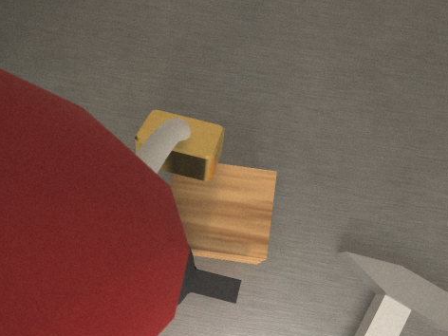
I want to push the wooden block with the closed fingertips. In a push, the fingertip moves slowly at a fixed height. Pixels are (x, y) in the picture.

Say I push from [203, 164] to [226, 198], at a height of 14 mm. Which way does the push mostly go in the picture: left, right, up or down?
down

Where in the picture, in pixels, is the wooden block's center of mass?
[220, 216]

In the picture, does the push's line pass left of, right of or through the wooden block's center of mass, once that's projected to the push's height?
Right of it

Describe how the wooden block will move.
It slides, and turns clockwise by about 5° (seen from above).
